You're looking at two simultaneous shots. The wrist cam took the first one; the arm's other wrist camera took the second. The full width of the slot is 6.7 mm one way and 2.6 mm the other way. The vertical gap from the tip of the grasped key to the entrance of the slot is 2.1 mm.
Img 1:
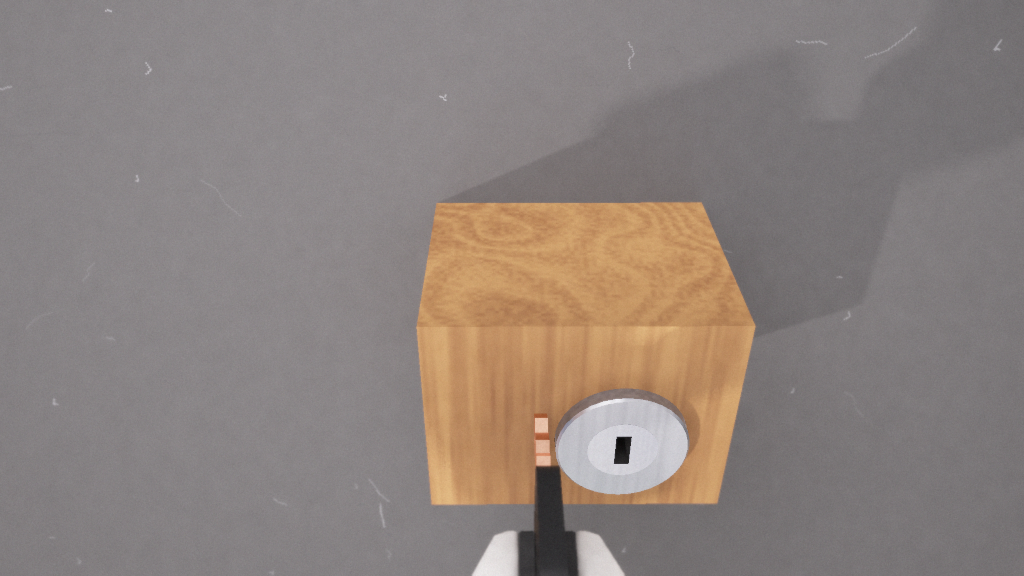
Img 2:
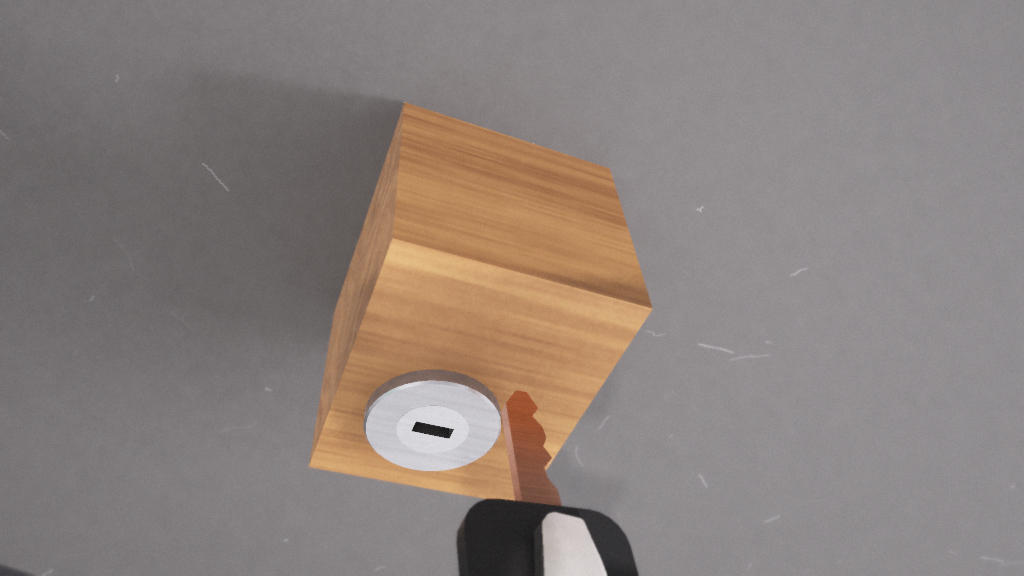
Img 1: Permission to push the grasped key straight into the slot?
Not yet. Swing the grasped key's tail end 4° further from the camera, pivoting on its tip. Move the grasped key 13.0 mm to the right and 11.4 mm further from the camera. Then guide it straight in.
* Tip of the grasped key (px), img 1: [540, 417]
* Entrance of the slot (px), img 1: [622, 450]
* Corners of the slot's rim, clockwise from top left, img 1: [616, 436], [631, 436], [628, 463], [613, 463]
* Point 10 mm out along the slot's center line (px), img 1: [630, 495]
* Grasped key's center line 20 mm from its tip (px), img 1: [544, 509]
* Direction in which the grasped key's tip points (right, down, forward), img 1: [0.00, -0.50, 0.87]
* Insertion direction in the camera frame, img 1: [0.00, -0.56, 0.83]
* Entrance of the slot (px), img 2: [432, 429]
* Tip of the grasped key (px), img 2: [518, 395]
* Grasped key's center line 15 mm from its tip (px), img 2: [533, 473]
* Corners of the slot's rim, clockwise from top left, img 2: [416, 421], [454, 428], [449, 438], [411, 430]
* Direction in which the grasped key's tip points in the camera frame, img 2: [-0.13, -0.65, 0.75]
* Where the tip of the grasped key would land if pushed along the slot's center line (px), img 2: [518, 385]
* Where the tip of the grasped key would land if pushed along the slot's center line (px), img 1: [539, 408]
